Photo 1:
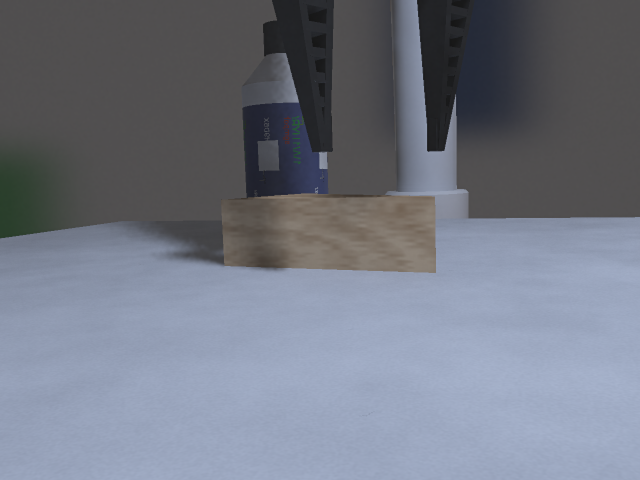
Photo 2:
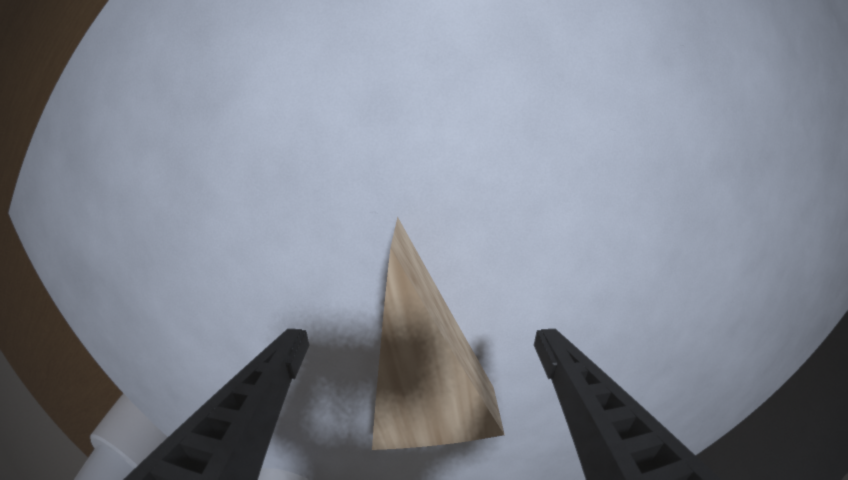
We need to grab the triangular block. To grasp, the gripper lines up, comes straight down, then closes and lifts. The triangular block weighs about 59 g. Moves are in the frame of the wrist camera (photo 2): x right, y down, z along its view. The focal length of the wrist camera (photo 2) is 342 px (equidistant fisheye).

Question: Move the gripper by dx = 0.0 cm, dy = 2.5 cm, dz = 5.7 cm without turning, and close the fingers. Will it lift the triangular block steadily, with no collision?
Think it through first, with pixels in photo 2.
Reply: Open fingertips: [351, 354] and [492, 354]
Their height above the table: 0.7 cm
Way in: clear.
The fingers overlap it by 2.5 cm from their tips.
Width at the pads: 4.1 cm
Once gripped, the pads press on it about 15° from head-on.
Weight: about 59 g
Center of mass: [425, 372], 0.2 cm horizontally from the middle of where it's gripped
The pads can hold that.
Answer: Yes

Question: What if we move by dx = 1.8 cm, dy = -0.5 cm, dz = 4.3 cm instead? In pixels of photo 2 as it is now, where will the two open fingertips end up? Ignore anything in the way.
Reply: [387, 297] and [544, 295]

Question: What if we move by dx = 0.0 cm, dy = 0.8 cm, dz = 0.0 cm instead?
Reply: [310, 362] and [532, 362]
